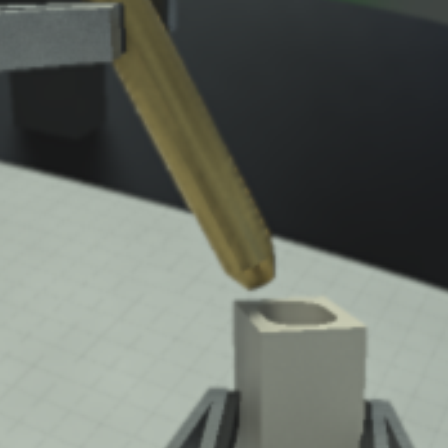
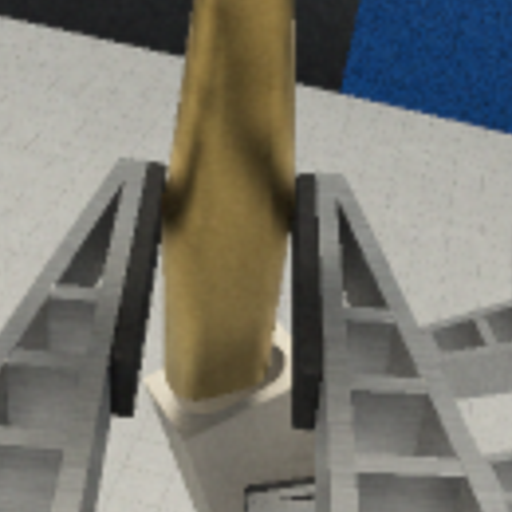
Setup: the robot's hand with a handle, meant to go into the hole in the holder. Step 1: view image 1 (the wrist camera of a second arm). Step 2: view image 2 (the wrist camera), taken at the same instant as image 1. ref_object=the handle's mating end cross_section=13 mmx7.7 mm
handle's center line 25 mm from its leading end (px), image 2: (223, 285)
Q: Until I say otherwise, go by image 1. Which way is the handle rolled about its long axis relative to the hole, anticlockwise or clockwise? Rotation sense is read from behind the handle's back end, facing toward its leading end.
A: clockwise
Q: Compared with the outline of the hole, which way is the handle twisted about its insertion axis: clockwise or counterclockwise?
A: It's twisted clockwise.
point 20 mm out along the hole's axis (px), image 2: (191, 258)
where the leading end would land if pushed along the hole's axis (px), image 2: (224, 405)
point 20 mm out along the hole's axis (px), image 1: (297, 169)
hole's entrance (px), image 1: (295, 312)
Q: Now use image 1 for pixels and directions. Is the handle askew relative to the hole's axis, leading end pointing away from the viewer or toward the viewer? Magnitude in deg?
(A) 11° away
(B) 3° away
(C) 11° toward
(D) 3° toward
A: A
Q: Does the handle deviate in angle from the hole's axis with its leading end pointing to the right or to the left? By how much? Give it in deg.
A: 25° right
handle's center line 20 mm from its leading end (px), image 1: (195, 153)
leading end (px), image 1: (260, 278)
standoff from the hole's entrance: 0.5 cm
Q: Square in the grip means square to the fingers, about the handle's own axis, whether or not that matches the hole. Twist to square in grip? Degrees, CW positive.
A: +21°
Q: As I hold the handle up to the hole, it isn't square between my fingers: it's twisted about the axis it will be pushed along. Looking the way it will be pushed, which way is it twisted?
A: Counterclockwise
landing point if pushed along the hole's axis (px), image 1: (260, 309)
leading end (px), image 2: (216, 379)
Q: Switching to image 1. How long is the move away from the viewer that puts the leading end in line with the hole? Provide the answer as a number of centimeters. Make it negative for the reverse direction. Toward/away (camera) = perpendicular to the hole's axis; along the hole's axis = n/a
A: -0.2
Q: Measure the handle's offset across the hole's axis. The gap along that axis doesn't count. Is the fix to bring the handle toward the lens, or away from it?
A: Toward the lens, 2 mm.
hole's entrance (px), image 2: (229, 375)
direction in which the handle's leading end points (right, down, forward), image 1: [0.42, 0.78, 0.46]
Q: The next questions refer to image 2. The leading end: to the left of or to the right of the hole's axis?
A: left
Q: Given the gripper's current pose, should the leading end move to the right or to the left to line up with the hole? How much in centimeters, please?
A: 0.2 cm right
